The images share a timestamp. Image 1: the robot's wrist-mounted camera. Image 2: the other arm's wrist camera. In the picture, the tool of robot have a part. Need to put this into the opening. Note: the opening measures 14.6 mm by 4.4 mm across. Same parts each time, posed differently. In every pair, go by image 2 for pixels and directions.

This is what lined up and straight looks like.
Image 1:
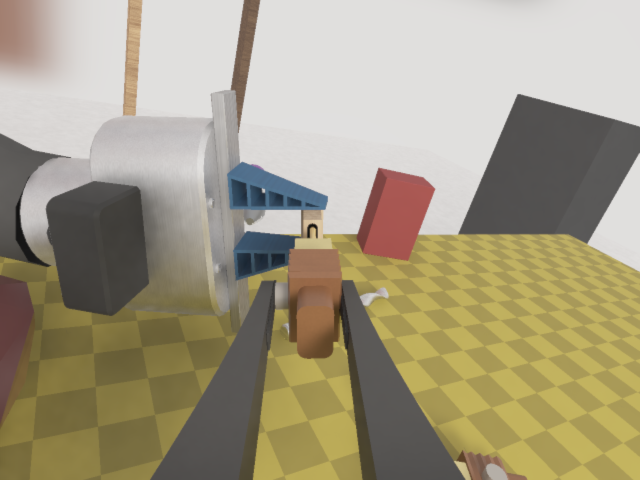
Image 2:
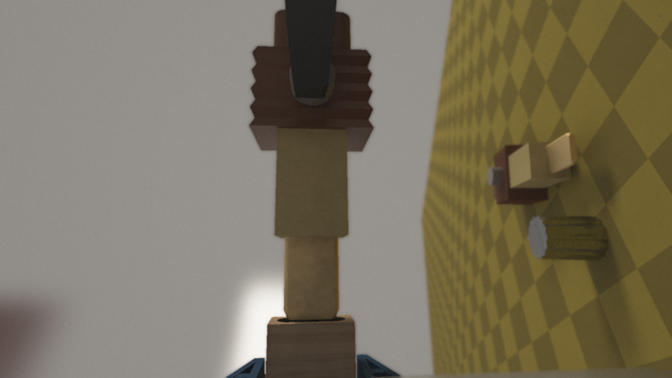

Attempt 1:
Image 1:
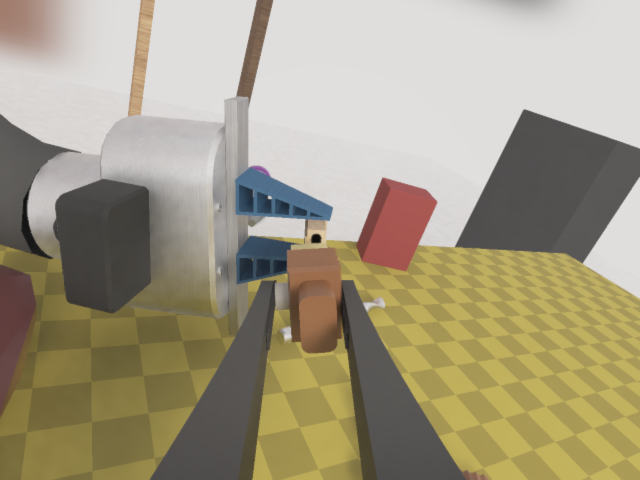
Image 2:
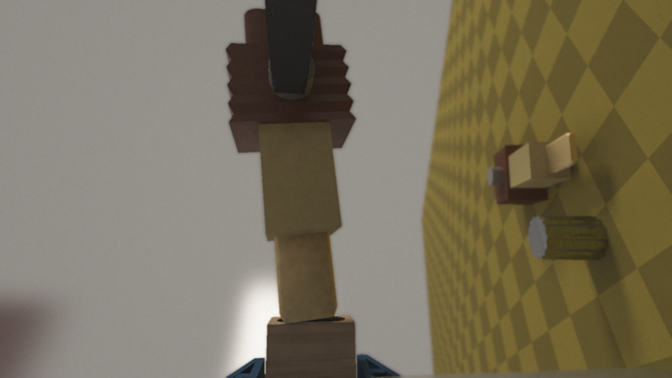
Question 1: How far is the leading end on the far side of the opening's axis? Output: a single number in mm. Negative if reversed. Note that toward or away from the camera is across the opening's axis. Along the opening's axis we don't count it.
-3.9
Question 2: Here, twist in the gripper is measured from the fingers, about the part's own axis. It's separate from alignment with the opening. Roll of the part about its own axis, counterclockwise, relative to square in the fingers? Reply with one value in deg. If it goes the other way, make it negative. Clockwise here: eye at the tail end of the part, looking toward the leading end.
3
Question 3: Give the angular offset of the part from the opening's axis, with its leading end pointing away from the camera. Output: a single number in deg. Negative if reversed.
-3
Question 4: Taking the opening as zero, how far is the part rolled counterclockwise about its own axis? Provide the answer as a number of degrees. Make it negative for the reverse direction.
6
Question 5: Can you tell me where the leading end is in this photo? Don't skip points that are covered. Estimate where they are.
(309, 319)
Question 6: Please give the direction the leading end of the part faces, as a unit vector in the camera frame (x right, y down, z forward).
[0.12, 0.96, -0.24]
